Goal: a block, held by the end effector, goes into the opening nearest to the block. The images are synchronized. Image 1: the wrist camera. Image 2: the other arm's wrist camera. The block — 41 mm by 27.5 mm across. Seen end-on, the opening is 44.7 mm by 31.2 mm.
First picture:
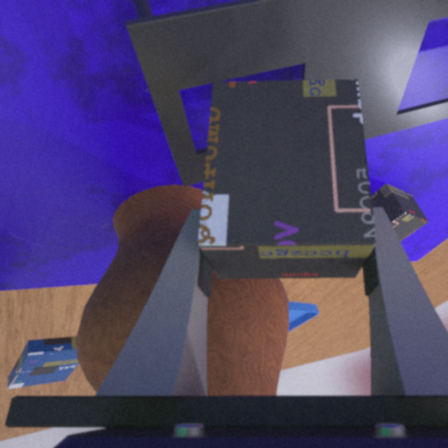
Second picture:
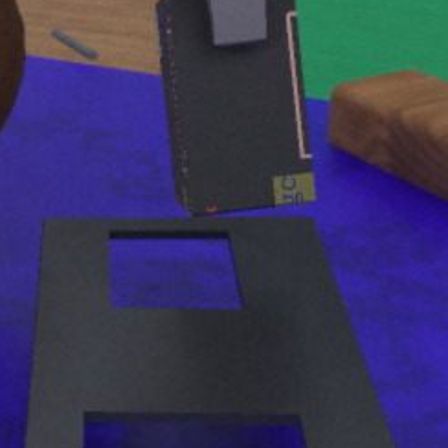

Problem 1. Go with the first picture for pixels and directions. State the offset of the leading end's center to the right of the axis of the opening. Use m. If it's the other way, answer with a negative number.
0.0118
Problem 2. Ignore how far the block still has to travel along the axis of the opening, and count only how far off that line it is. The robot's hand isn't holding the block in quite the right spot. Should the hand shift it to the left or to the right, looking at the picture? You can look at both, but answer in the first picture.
It should shift it to the left.
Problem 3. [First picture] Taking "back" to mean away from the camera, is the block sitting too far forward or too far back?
too far forward
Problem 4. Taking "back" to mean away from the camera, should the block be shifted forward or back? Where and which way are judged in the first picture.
back
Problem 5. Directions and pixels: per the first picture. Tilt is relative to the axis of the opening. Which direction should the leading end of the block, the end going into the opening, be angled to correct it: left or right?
left
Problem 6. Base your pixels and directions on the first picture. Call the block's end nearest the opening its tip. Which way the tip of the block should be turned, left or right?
It should be turned to the left.
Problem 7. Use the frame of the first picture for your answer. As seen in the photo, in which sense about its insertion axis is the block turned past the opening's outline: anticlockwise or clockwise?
anticlockwise
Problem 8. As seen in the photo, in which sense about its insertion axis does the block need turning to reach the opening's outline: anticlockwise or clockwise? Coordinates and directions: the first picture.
clockwise
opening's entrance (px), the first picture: [247, 112]
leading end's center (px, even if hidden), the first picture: [285, 112]
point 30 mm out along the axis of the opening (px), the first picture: [272, 171]
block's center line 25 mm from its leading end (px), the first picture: [286, 180]
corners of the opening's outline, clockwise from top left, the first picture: [179, 90], [305, 62], [301, 128], [196, 154]
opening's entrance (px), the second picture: [172, 266]
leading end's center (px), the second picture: [241, 203]
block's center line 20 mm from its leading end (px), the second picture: [232, 119]
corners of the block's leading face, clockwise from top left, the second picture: [178, 203], [283, 190], [312, 202], [194, 216]
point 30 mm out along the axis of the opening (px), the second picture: [175, 155]
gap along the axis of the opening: 0.0206 m
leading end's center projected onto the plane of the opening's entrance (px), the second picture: [237, 280]
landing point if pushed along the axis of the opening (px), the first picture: [265, 72]
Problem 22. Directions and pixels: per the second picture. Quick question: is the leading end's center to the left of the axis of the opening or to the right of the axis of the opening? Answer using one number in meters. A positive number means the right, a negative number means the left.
0.0158
